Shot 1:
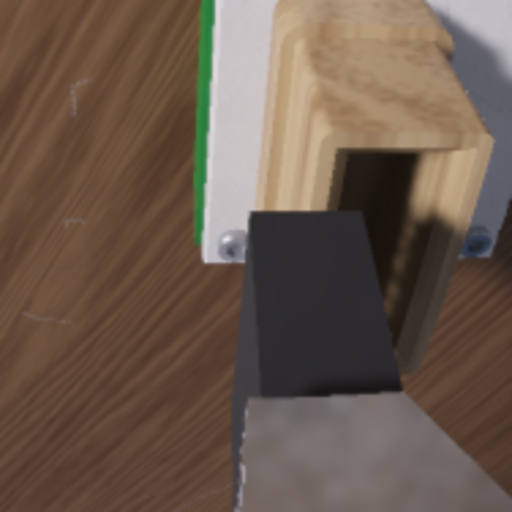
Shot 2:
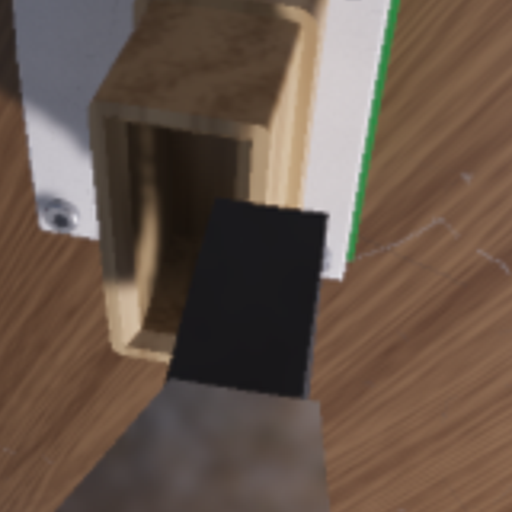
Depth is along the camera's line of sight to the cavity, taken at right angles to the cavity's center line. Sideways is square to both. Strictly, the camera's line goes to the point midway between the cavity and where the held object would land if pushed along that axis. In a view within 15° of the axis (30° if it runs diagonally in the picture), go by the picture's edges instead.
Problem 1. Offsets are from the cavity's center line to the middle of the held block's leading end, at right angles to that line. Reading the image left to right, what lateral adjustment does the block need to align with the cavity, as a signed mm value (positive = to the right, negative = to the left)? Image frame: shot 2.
-12.3 mm

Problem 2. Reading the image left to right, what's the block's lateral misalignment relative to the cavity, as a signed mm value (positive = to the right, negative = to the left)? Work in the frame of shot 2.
+12.3 mm

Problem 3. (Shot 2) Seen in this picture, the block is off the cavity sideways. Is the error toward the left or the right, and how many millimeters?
Toward the right, 12.3 mm
